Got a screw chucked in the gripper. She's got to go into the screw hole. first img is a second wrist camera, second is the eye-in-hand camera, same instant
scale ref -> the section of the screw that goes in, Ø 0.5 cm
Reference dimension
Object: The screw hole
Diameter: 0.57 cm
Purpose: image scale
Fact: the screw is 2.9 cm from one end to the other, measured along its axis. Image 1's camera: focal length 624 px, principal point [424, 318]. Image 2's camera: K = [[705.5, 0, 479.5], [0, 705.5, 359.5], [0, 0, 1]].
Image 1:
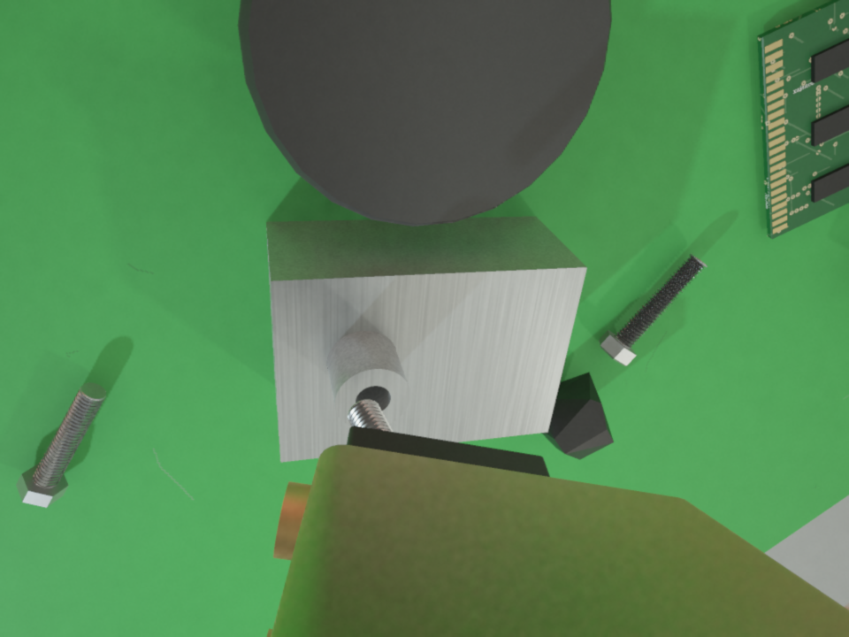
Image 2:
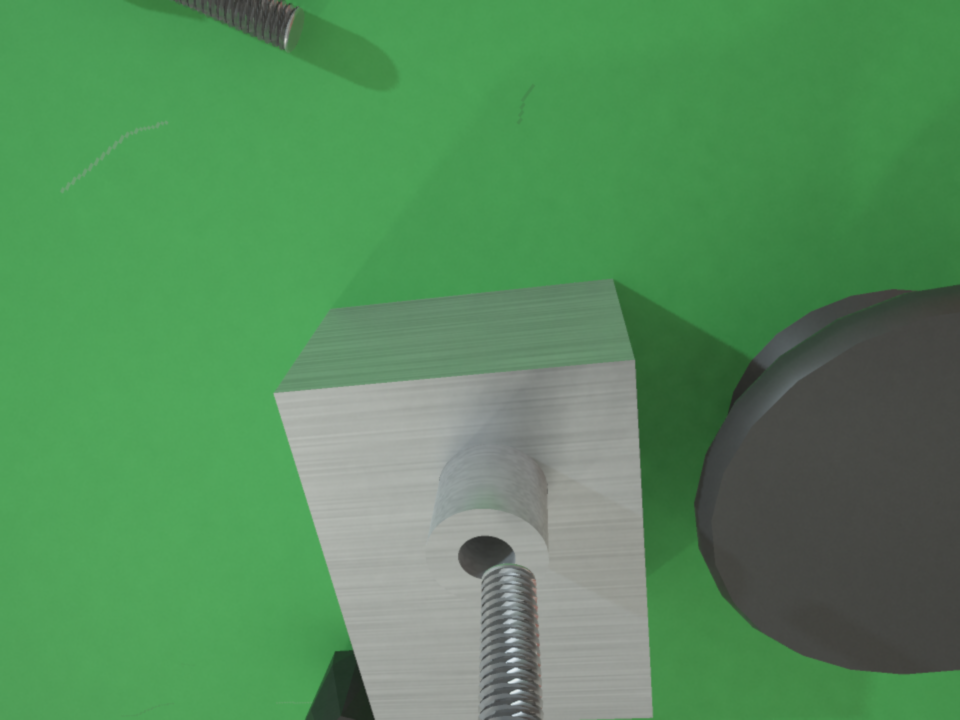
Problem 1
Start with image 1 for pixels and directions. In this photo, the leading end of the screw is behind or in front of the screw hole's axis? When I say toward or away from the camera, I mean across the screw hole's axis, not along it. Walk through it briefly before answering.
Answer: Image 1: tip at [363, 412], screw hole at [373, 400]
Image 2: tip at [508, 579], screw hole at [486, 558]
Let g be the gap along the axis, d the offset away from image 1's camera, and s the offset to the right in image 1
s ≈ -1.9 mm
In image 1 it looks 1.3 mm out along the axis: 0.65 g + 0.76 d + 0.01 s = 1.3
In image 2 it looks 2.1 mm across the axis (right is positive): -0.91 d + 0.42 s = 2.1
Solving: g = 5.8 mm, d = -3.2 mm
So: In front
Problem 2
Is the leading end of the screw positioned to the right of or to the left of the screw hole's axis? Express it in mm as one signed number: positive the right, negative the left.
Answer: -1.9
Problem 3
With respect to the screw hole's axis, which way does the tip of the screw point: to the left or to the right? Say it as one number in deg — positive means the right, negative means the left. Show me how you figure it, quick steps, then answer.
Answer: Tip at [363, 412]
10 mm back along its center line: [385, 456]
If it were straight, that would be at [375, 459]
The difference has a component of 11.3 px to the right
At about 7.48 px/mm, that's 11.3 / 7.48 = 1.5 mm
Its rear end leans asin(1.5 / 10) = 9° that way, so its tip points to the left
So: -9
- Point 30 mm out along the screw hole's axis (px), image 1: [416, 558]
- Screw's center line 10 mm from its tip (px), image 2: [510, 687]
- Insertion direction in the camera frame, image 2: [0.07, -0.45, 0.89]
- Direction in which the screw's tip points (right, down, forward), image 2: [0.02, -0.58, 0.82]
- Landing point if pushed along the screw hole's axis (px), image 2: [510, 535]
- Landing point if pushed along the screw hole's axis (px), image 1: [357, 388]
